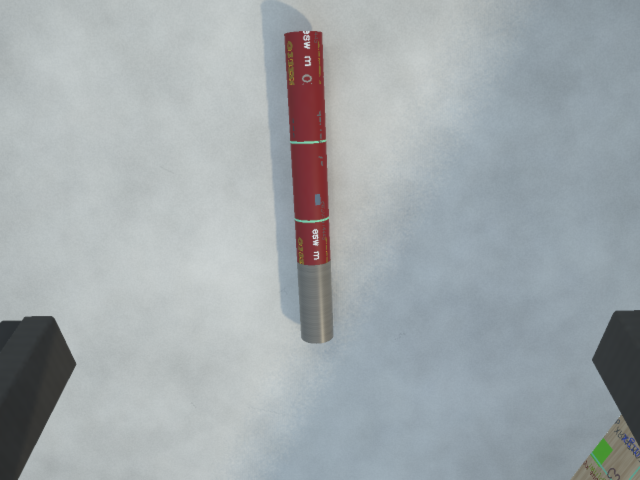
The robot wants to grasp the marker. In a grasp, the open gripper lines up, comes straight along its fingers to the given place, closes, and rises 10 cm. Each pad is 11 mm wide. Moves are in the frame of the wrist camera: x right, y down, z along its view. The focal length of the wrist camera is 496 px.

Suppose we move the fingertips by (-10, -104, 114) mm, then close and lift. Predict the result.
It's held firmly, and lifts cleanly.

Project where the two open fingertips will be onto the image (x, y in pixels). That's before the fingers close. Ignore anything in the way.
(181, 36) and (420, 31)

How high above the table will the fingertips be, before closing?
9 mm

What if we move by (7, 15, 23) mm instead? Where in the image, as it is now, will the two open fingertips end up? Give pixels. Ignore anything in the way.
(148, 385) and (577, 382)

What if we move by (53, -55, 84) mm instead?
(333, 138) and (616, 134)
